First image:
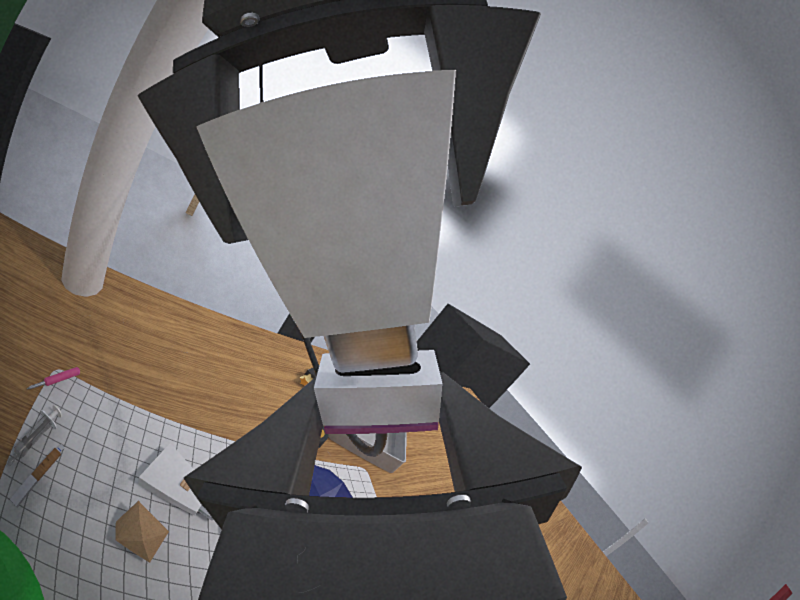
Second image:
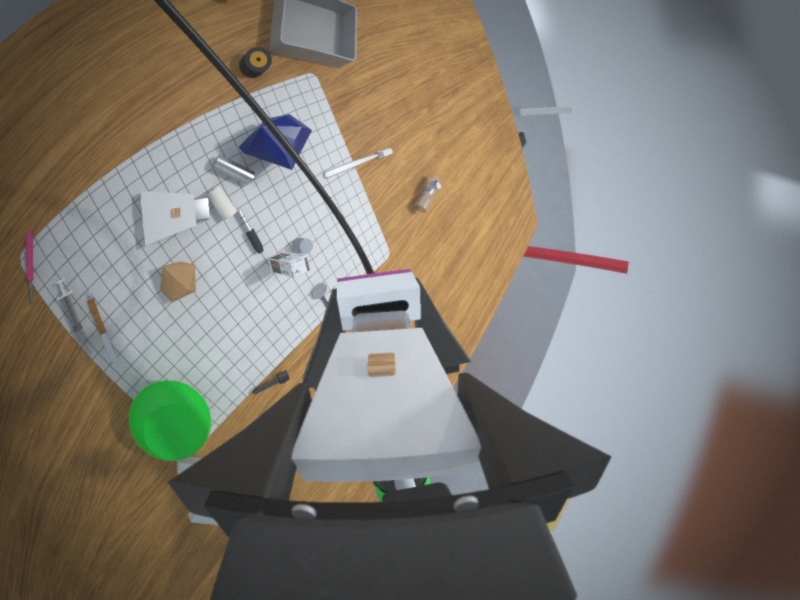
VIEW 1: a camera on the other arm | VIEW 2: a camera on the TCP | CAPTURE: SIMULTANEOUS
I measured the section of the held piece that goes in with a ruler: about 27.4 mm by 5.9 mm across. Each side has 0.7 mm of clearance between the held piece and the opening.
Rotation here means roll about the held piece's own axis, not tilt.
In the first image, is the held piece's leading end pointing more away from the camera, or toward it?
away

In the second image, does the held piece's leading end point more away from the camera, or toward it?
away
